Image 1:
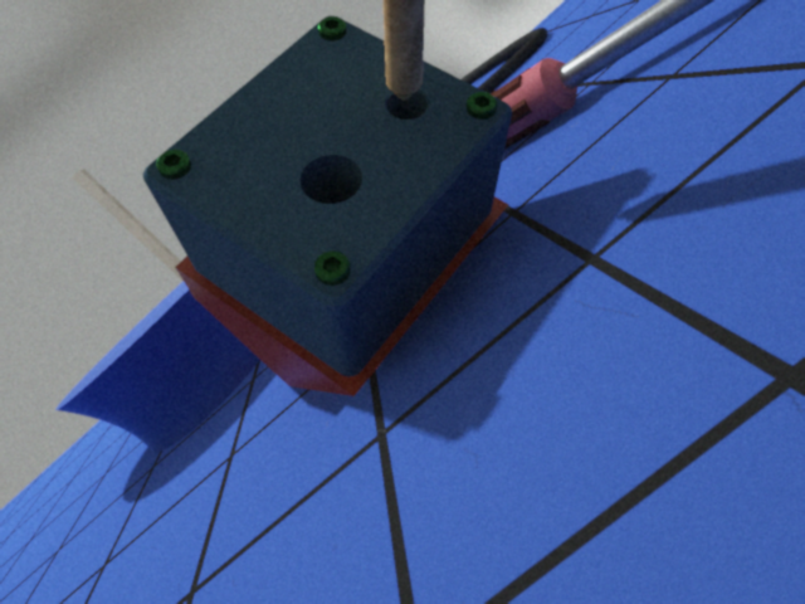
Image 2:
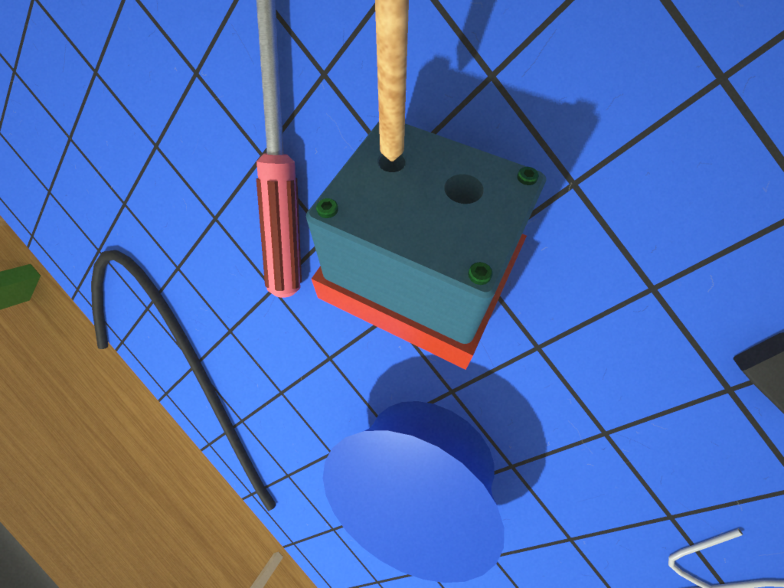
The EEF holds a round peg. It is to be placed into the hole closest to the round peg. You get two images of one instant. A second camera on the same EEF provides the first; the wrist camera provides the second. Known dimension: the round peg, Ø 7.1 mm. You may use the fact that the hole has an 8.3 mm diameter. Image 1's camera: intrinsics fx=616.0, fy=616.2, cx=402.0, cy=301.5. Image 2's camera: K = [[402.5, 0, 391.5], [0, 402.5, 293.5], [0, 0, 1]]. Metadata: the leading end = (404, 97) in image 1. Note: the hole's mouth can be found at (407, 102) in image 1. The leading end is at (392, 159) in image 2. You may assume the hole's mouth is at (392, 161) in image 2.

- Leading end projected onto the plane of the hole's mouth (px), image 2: (392, 162)
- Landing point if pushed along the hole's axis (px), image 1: (404, 102)
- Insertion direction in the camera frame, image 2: [0.00, 0.47, 0.88]
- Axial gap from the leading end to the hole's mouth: 1.2 mm
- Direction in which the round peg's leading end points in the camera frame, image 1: [0.01, 0.47, 0.88]
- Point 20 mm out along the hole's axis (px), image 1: (407, 15)
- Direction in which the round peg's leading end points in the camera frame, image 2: [0.00, 0.46, 0.89]
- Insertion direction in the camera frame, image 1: [0.00, 0.47, 0.88]
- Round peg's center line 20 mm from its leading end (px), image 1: (403, 8)
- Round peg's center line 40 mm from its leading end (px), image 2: (392, 20)
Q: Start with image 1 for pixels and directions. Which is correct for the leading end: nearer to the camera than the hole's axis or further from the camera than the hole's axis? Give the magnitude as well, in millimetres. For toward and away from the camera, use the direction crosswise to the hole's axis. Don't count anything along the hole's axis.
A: Further, 0.1 mm
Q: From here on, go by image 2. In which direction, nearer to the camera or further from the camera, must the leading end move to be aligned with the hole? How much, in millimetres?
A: Further, 0.5 mm
